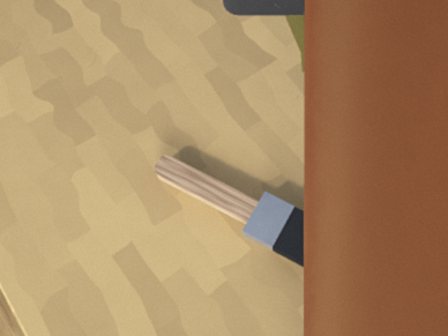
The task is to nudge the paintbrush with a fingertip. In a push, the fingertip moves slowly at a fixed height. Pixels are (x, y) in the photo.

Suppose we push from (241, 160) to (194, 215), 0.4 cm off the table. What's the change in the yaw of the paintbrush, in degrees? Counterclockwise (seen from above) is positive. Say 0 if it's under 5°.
26
